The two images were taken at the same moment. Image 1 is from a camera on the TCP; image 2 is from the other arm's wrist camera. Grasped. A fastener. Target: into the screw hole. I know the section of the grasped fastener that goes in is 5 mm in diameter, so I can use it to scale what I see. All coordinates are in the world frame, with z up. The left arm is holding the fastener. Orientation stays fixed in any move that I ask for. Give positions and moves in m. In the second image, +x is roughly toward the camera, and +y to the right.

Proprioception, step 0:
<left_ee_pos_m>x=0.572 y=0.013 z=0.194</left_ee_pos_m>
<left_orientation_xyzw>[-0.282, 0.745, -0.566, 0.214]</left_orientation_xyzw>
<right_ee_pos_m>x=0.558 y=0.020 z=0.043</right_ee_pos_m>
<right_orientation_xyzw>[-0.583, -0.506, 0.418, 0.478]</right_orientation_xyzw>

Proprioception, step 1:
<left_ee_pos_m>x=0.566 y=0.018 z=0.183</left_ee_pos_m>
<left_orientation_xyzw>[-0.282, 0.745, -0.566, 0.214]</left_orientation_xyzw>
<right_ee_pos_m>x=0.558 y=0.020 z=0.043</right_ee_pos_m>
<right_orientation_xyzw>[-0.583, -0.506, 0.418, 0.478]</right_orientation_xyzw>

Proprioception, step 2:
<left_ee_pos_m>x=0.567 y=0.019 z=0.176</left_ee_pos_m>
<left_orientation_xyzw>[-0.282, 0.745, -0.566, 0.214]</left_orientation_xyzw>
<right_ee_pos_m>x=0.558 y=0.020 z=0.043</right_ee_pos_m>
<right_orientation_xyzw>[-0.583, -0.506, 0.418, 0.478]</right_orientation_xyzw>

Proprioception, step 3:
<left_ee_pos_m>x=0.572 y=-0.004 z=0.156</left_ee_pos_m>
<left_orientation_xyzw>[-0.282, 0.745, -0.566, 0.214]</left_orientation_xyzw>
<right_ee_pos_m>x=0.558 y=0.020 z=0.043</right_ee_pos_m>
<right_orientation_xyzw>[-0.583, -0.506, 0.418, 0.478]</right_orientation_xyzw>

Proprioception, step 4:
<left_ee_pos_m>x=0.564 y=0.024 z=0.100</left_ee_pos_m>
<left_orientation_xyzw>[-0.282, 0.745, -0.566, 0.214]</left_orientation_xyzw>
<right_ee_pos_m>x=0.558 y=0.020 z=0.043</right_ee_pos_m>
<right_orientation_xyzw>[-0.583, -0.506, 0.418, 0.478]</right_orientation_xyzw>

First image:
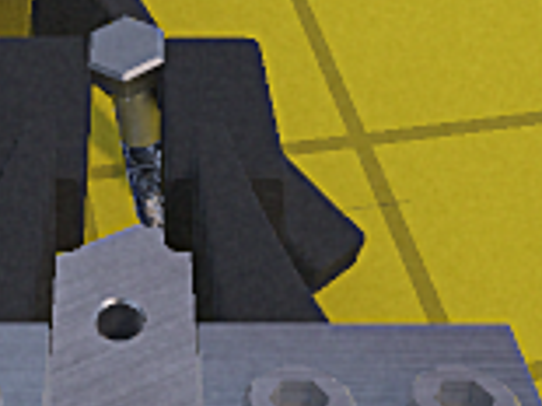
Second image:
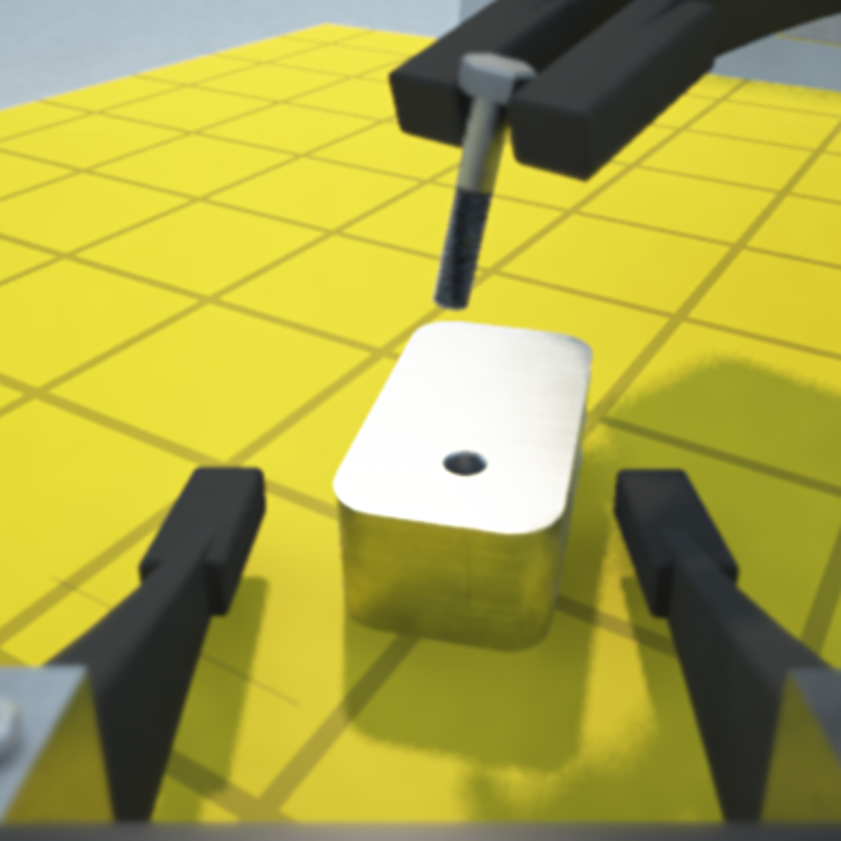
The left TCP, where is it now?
x=0.564 y=0.024 z=0.100
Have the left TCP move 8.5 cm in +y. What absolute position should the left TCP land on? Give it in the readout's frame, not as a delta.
x=0.564 y=0.109 z=0.100
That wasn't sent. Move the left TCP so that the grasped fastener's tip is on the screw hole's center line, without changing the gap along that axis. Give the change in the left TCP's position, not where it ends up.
x=0.004 y=0.002 z=0.000
